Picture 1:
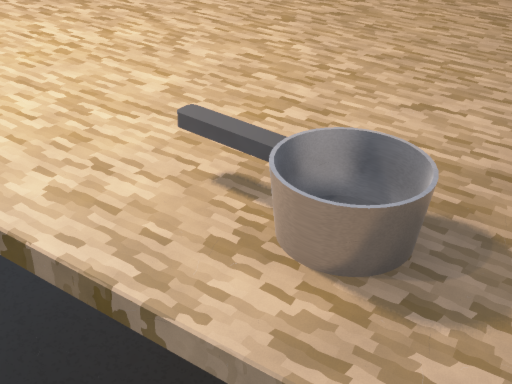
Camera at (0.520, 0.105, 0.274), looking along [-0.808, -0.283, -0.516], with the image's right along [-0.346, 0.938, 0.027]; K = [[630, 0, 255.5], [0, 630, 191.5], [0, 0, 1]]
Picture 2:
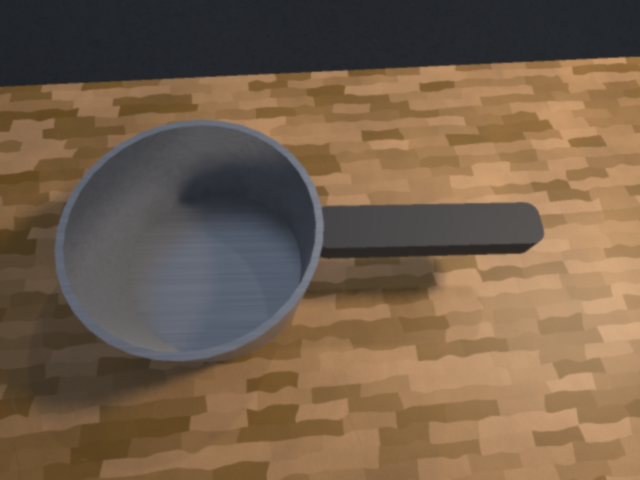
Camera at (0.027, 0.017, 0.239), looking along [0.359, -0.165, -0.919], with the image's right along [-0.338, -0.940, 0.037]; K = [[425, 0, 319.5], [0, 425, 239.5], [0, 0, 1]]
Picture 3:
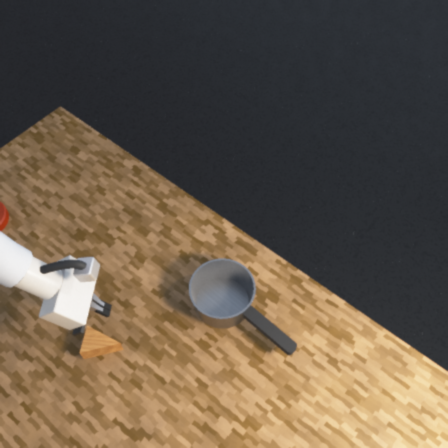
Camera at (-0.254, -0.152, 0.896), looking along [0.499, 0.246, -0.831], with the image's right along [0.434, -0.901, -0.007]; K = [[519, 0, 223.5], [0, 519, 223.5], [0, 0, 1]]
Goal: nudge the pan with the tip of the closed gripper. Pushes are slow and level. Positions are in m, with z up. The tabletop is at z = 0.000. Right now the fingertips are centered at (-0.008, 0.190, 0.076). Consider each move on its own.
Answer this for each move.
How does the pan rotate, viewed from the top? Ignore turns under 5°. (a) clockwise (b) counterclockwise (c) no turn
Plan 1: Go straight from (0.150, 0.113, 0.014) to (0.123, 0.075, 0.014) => b
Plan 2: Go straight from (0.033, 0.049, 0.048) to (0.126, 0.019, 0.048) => b
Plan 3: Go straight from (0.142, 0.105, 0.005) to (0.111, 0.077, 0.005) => b
